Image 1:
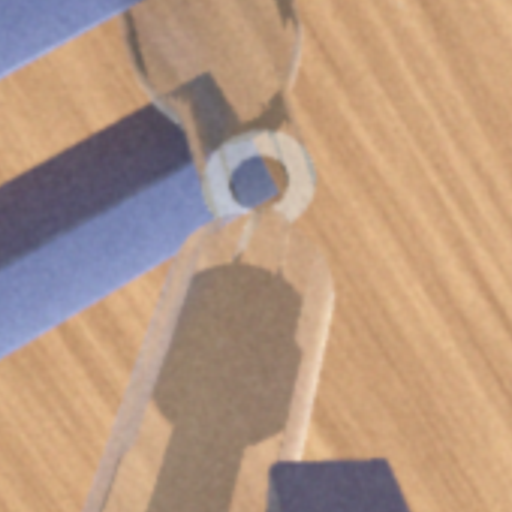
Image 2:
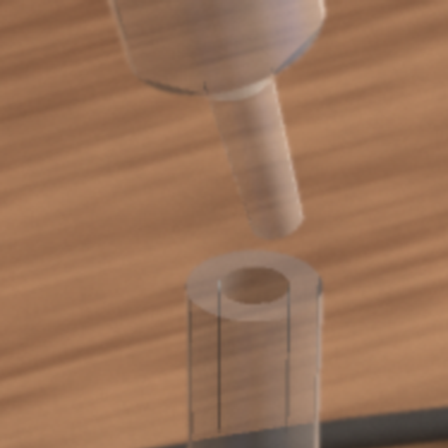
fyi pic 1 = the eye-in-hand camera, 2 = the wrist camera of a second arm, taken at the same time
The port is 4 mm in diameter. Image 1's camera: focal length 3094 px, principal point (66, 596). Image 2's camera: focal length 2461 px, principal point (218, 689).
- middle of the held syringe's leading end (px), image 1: (268, 228)
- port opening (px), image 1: (259, 182)
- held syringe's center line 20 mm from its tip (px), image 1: (237, 335)
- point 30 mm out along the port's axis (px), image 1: (331, 416)
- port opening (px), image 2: (254, 285)
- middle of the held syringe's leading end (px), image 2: (276, 221)
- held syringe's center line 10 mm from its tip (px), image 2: (235, 70)
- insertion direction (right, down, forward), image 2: [0.00, 0.76, 0.65]
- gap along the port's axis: 4 mm
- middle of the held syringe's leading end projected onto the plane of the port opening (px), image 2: (275, 288)
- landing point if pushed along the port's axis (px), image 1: (259, 199)
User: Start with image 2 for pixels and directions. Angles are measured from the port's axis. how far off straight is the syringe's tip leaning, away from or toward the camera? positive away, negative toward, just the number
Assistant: +10°
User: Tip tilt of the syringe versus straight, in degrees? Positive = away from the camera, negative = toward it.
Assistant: +10°
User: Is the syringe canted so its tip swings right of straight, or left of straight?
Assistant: Right
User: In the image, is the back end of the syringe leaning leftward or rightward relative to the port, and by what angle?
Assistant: Leftward, 13°
